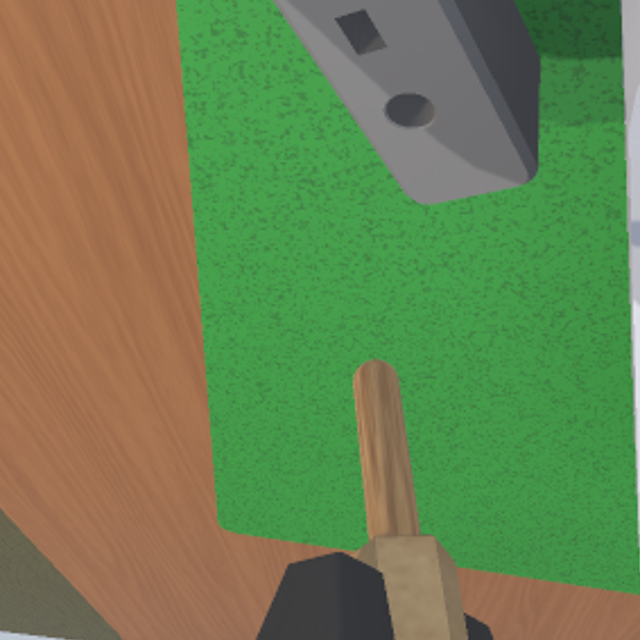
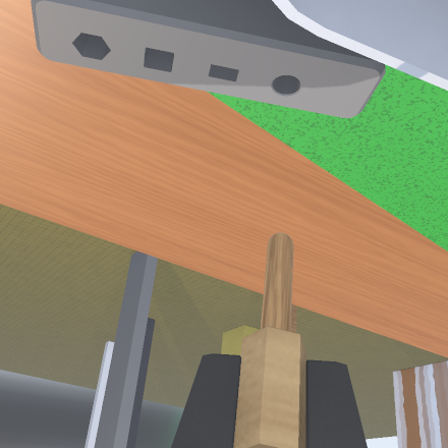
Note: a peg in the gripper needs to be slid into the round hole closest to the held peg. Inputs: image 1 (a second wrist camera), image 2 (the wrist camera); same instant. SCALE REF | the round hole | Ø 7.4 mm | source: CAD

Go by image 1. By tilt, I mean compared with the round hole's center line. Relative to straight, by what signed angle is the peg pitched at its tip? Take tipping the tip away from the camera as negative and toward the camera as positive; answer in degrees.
-12°
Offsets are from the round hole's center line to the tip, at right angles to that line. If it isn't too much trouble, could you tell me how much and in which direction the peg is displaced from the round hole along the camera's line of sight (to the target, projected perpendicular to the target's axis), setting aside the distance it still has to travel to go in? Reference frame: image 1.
0.8 mm away from the camera
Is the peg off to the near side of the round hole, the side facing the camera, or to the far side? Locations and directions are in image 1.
far
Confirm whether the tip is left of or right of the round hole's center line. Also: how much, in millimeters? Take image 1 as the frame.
Left, 0.8 mm
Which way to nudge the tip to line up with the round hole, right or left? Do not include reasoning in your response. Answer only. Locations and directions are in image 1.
Right
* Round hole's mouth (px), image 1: (410,112)
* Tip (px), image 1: (373,364)
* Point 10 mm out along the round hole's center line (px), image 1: (404,163)
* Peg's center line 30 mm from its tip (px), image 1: (400,586)
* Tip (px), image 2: (281,236)
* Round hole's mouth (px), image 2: (286,85)
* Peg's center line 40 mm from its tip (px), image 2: (270,412)
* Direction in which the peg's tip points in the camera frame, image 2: [0.10, -0.66, 0.75]
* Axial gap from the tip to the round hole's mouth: 42.9 mm
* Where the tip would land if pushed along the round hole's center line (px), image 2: (286,88)
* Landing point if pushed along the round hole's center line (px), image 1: (404,115)
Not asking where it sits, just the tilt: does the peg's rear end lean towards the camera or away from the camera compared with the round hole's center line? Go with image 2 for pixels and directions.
Towards
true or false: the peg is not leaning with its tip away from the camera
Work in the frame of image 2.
false
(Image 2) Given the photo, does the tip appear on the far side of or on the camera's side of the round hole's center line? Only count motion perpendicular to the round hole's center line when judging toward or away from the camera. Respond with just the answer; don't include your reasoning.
Far side
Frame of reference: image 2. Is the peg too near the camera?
No
